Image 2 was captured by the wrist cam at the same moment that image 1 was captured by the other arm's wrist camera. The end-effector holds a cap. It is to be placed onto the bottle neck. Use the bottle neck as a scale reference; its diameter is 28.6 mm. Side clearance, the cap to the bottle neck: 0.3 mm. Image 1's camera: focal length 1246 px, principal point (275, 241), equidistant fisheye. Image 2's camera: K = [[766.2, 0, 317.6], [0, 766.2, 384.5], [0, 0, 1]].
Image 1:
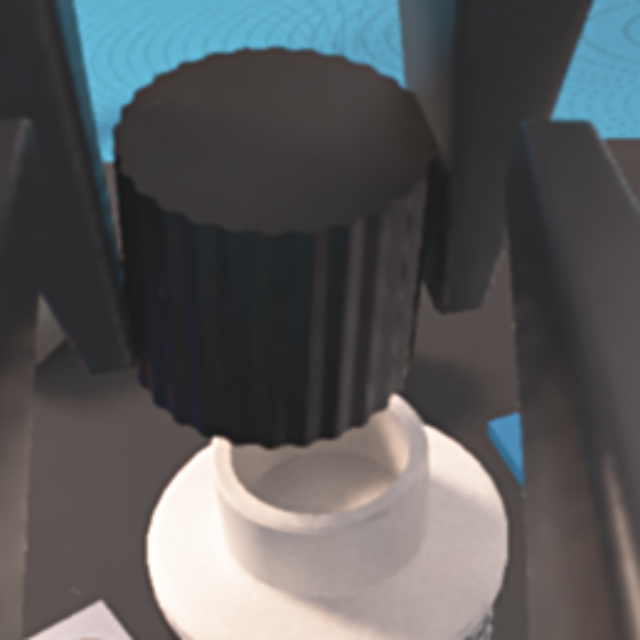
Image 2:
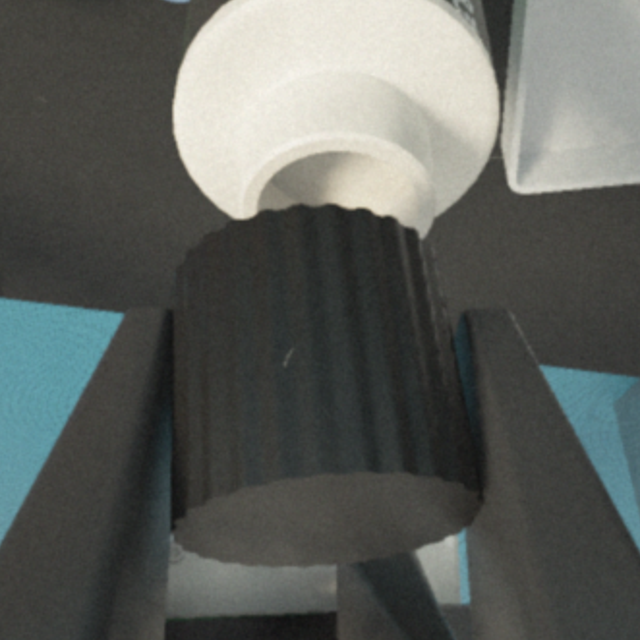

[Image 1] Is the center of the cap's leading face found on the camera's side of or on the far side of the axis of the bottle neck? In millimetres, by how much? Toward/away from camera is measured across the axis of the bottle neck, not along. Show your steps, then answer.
Image 1: leading end at (272, 342), bottle neck at (319, 447)
Image 2: leading end at (306, 291), bottle neck at (337, 214)
Let g be the gap along the axis, d the offset away from image 1's camera, and s the offset to the right in image 1
s ≈ -4.5 mm
In image 1 it looks 13.4 mm out along the axis: 0.7 g + 0.71 d + 0.01 s = 13.4
In image 2 it looks 9.7 mm out along the axis: 0.71 g - 0.7 d + 0.1 s = 9.7
Solving: g = 16.7 mm, d = 2.5 mm
=> 2.5 mm to the far side
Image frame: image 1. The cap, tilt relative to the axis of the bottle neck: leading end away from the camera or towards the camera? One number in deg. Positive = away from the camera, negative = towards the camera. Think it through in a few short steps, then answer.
Leading end at (272, 342)
30 mm back along its center line: (274, 142)
If it were straight, that would be at (247, 131)
The difference has a component of 11.4 px towards the camera
At about 4.76 px/mm, that's 11.4 / 4.76 = 2.4 mm
Its tail end leans asin(2.4 / 30) = 5° that way, so its leading end points away from the camera
=> 5
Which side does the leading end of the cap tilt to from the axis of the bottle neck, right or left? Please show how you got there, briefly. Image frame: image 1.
Leading end at (272, 342)
30 mm back along its center line: (274, 142)
If it were straight, that would be at (247, 131)
The difference has a component of 26.0 px right
At about 9.3 px/mm, that's 26.0 / 9.3 = 2.8 mm
Its tail end leans asin(2.8 / 30) = 5° that way, so its leading end points left
=> left
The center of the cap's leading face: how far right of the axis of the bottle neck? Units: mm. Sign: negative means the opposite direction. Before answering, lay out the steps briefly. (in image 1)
Leading end at (272, 342), bottle neck at (319, 447)
Gap along the axis ≈ 16.6 mm
Pushed straight on, it lands at (283, 438)
Its miss has a component of 34.7 px left
Scale that way ≈ 7.68 px/mm
Offset = 34.7 / 7.68 = 4.5 mm
=> -4.5
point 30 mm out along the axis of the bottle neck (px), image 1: (302, 263)
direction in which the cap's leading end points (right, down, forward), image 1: [-0.01, 0.76, 0.64]
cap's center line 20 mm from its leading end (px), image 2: (320, 432)
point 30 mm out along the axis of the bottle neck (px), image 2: (340, 391)
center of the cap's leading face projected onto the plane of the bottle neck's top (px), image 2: (307, 199)
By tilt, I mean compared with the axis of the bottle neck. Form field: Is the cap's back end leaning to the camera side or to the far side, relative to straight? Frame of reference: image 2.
The back end leans 5° to the far side.
